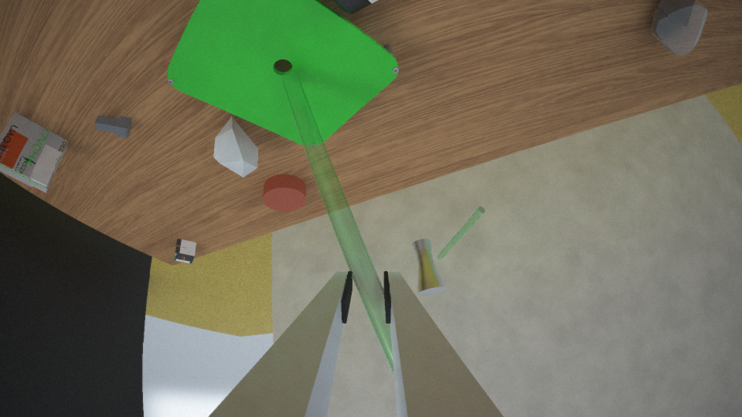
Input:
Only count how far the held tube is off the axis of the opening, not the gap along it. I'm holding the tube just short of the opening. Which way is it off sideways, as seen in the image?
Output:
Right.
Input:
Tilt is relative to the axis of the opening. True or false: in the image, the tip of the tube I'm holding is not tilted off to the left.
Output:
False
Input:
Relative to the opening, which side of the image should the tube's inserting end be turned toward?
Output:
Right
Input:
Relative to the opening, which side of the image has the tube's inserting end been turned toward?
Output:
Left
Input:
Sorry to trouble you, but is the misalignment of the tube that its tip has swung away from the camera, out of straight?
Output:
No
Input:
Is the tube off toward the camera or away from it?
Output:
away
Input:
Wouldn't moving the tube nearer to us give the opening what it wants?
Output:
Yes
